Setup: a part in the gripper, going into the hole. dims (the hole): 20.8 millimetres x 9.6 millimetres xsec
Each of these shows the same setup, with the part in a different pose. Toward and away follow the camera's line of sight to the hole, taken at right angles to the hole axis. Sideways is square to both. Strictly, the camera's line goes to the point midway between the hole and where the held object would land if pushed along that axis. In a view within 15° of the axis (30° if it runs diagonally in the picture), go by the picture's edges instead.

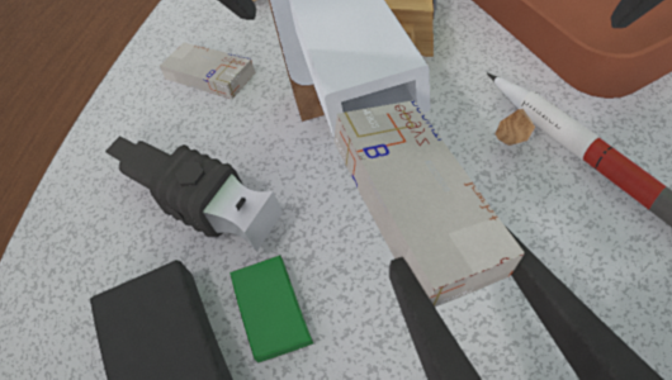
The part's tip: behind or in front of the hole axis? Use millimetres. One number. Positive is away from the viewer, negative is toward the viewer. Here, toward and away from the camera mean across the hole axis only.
-6
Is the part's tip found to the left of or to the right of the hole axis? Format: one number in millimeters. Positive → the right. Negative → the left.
-3
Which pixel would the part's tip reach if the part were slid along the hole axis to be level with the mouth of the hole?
[361, 94]
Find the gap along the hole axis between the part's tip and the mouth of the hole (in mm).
10

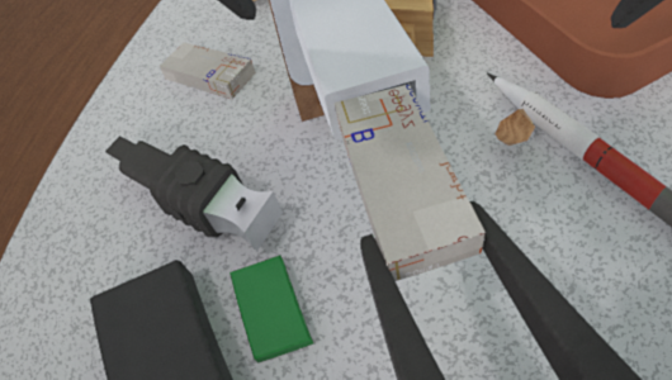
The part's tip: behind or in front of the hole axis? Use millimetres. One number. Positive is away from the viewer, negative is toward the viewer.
-2
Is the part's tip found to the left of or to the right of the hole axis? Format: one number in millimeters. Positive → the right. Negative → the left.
-2
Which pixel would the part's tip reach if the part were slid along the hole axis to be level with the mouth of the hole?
[372, 103]
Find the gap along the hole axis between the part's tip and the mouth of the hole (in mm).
1

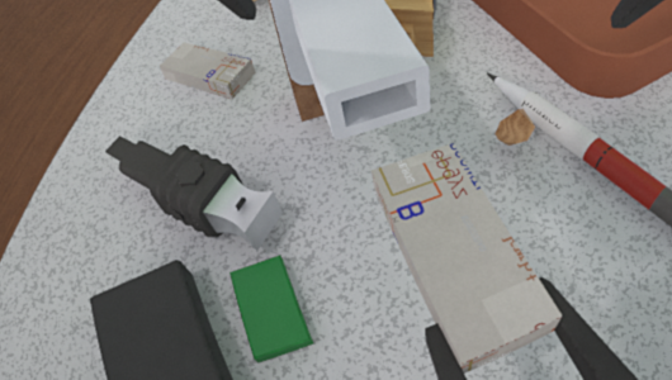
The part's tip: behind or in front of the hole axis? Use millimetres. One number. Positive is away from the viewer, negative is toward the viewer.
0
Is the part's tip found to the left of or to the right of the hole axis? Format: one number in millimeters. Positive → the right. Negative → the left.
0
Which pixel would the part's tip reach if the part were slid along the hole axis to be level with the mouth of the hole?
[380, 103]
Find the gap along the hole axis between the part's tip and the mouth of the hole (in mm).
24

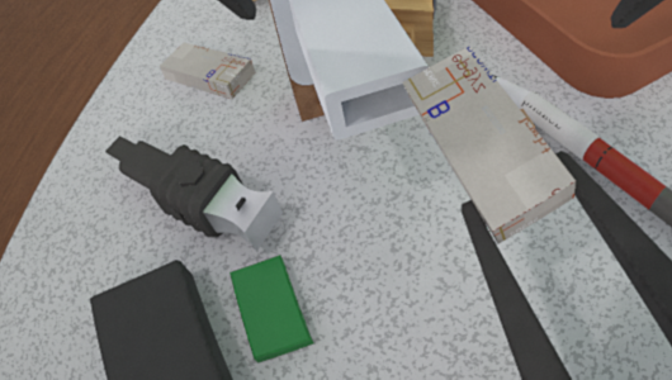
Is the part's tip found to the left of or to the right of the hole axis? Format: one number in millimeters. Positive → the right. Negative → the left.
18
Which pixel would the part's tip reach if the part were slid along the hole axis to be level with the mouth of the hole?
[439, 72]
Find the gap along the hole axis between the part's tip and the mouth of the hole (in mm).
1

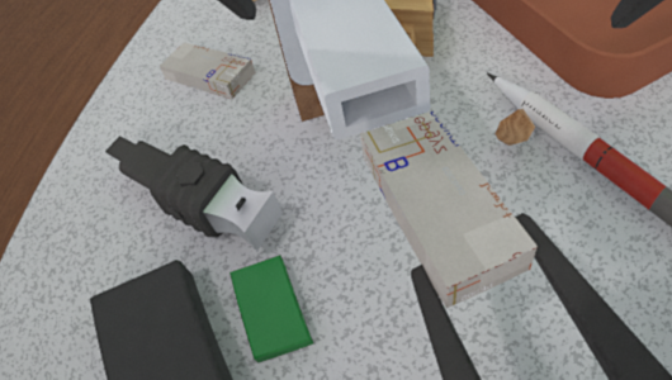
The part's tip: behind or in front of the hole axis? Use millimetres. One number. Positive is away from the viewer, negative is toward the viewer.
4
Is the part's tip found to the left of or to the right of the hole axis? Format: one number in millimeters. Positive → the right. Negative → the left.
0
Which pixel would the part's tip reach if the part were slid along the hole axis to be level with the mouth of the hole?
[386, 111]
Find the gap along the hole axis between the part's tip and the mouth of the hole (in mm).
9

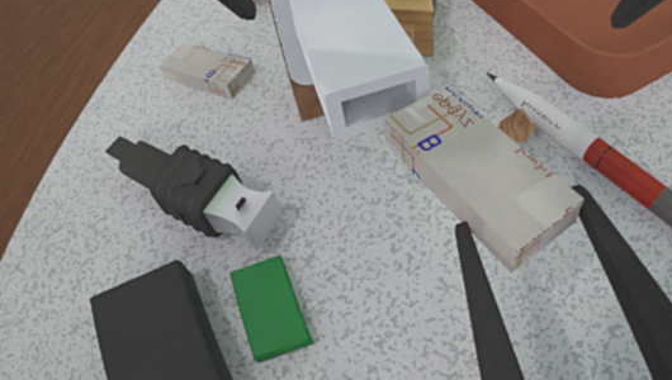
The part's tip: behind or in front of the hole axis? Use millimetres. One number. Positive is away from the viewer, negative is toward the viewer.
3
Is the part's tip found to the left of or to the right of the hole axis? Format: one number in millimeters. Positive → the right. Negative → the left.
7
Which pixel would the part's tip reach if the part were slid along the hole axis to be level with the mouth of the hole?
[406, 96]
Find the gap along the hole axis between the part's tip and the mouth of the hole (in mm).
7
